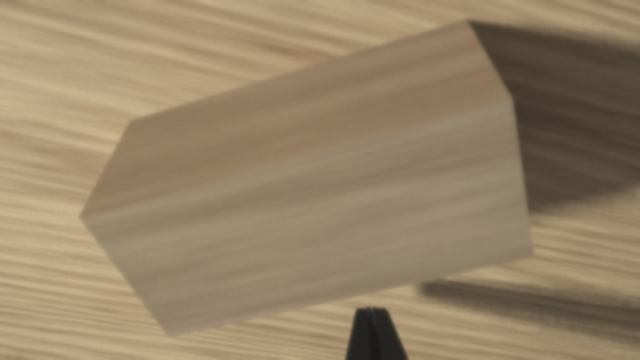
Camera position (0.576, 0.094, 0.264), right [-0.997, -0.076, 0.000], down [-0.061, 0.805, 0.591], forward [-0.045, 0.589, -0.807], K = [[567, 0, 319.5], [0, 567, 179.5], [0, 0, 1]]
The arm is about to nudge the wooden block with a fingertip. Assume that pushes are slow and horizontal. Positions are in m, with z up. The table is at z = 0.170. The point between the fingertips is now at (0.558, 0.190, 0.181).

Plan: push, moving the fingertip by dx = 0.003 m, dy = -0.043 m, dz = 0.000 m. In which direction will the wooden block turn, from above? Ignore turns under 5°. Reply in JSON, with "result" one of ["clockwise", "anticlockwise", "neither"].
{"result": "anticlockwise"}
